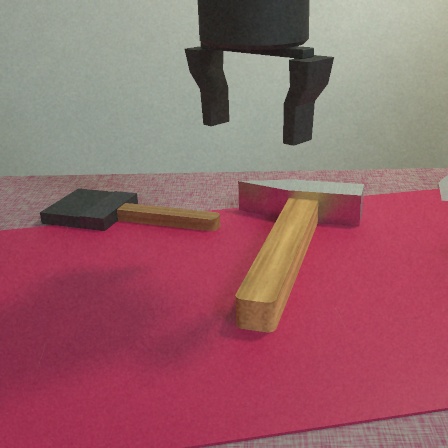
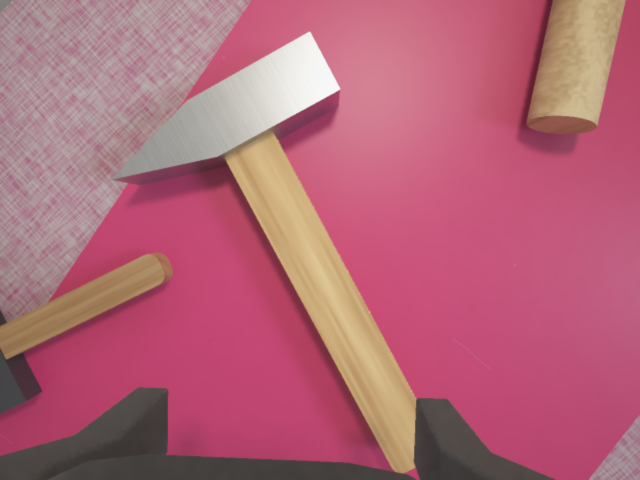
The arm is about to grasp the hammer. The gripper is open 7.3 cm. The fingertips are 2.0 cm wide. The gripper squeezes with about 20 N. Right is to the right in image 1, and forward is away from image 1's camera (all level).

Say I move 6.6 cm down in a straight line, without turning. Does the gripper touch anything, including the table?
No
